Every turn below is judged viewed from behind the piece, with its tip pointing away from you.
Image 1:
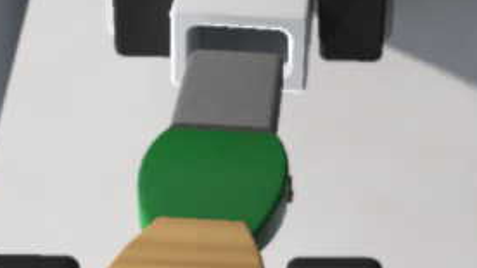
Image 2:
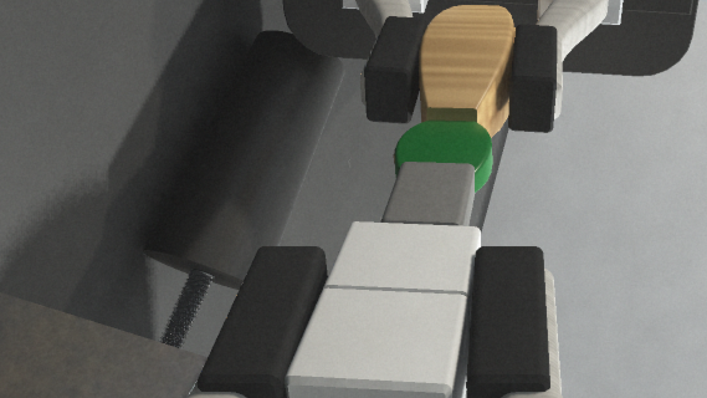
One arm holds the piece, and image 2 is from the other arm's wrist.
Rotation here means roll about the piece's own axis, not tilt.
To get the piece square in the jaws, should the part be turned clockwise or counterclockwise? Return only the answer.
Counterclockwise
